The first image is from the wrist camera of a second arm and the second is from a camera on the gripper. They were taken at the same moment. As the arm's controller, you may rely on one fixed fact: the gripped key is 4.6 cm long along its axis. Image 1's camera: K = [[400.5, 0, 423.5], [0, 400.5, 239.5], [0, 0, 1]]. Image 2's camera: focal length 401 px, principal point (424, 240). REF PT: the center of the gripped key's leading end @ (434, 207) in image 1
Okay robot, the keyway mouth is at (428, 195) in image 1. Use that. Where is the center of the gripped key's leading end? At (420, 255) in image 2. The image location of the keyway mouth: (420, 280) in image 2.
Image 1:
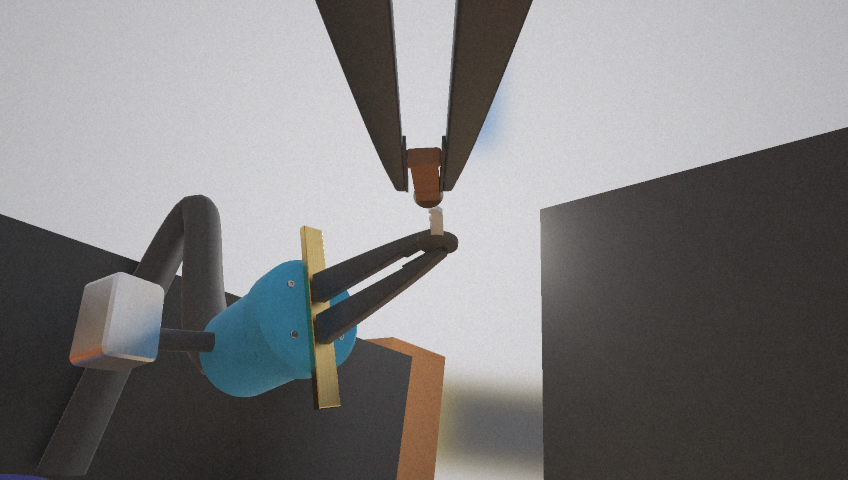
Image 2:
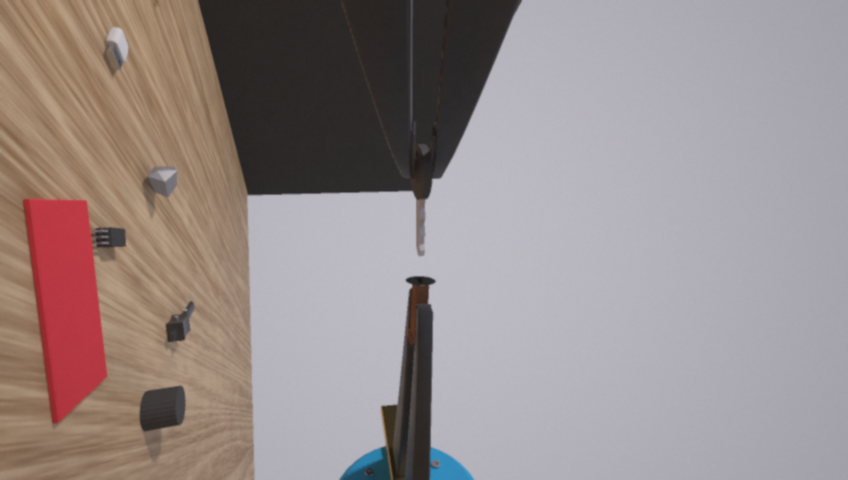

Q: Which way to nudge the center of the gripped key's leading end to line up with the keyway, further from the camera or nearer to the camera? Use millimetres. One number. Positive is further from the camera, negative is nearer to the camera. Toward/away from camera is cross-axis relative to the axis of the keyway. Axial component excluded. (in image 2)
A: -2.0
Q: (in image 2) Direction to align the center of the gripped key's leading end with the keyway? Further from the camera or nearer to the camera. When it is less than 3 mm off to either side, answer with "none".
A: none
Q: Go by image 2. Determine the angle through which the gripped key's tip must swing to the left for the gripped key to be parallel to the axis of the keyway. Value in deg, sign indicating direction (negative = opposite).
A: +2.4
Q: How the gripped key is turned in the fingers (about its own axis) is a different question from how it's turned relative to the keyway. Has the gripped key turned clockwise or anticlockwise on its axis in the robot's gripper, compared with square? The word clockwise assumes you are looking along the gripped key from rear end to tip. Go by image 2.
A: anticlockwise
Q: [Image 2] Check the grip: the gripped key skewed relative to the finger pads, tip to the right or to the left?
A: right
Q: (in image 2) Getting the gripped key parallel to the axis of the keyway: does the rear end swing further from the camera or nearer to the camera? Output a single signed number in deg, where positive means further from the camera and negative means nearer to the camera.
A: +1.1
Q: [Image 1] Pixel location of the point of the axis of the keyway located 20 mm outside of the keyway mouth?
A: (431, 217)
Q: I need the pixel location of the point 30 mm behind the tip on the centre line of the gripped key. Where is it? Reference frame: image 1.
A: (436, 238)
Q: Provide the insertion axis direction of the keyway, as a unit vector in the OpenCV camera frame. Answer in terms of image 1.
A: [-0.08, -0.43, -0.90]
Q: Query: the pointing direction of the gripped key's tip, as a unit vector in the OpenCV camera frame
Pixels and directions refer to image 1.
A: [-0.07, -0.47, -0.88]
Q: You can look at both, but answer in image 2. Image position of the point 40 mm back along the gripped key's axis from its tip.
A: (420, 160)
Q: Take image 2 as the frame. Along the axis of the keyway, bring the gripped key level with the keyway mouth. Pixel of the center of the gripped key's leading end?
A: (419, 279)
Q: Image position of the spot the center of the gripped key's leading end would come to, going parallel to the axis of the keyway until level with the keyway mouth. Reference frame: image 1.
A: (432, 194)
